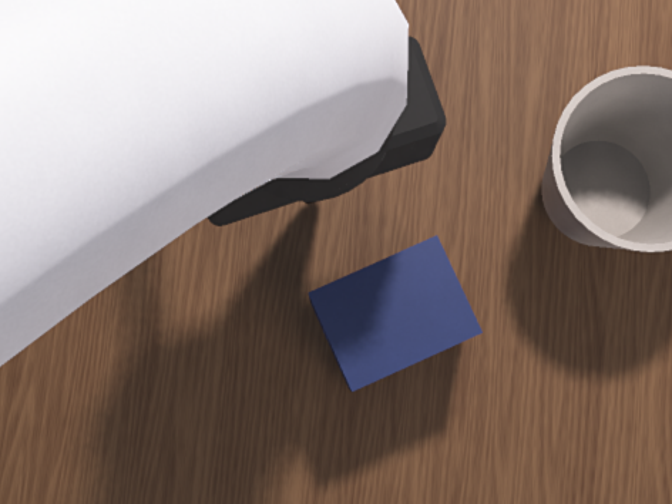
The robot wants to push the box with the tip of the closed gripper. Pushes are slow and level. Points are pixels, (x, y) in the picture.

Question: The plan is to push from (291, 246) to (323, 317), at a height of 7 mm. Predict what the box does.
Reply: It slides, and turns counterclockwise by about 20° (seen from above).
